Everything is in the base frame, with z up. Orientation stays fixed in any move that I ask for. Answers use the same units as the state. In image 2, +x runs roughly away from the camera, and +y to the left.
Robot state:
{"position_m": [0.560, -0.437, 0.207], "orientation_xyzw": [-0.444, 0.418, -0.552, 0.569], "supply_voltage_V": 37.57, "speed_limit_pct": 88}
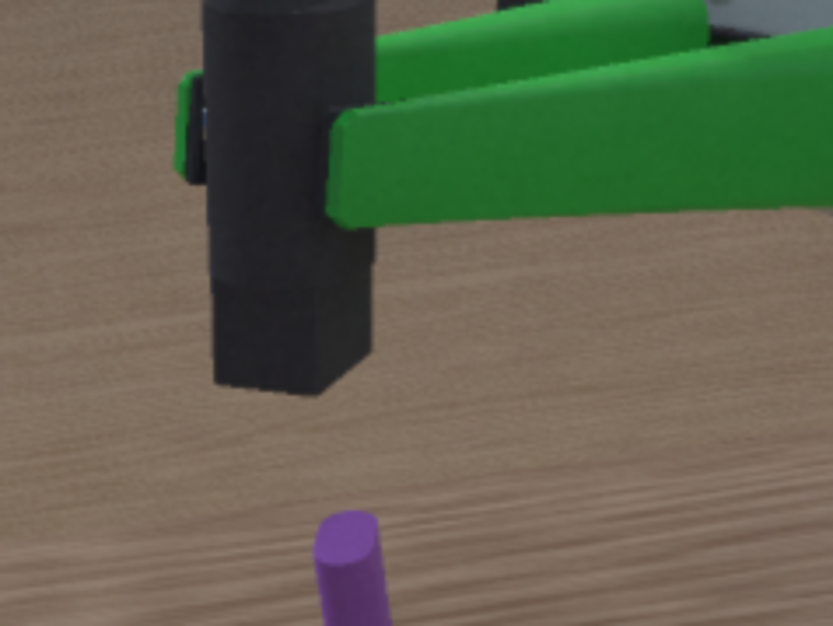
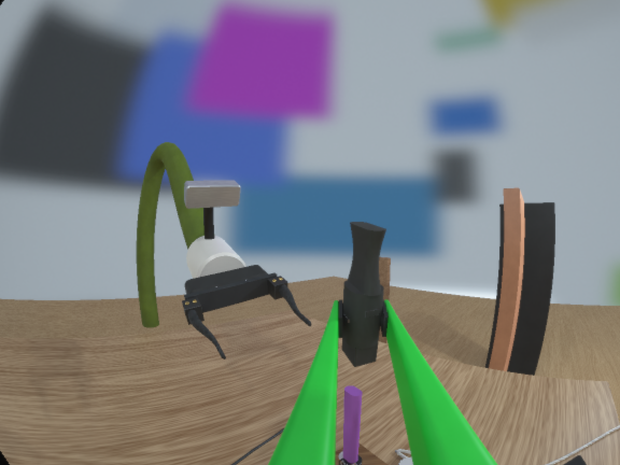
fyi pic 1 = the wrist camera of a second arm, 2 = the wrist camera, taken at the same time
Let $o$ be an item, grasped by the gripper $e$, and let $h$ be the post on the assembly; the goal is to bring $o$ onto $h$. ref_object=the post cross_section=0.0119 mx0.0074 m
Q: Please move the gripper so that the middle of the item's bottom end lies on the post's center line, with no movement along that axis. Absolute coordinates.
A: [0.558, -0.435, 0.207]
